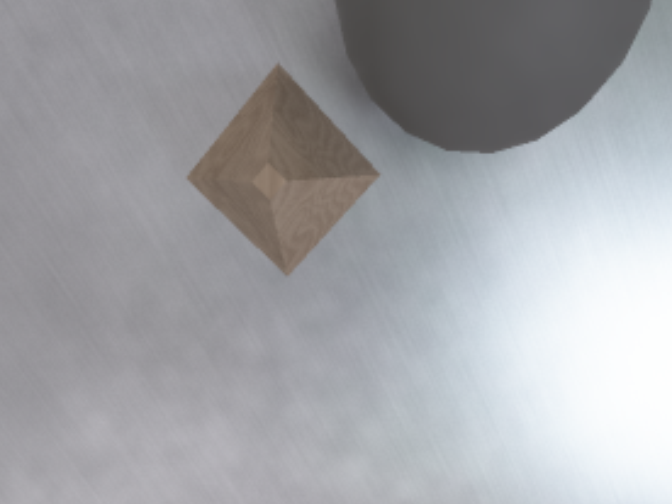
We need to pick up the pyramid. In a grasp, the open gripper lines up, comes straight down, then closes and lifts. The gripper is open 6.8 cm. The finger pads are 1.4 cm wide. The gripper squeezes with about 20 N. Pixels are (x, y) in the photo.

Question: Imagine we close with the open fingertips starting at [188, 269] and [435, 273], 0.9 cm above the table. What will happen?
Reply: It slips out as the fingers close.
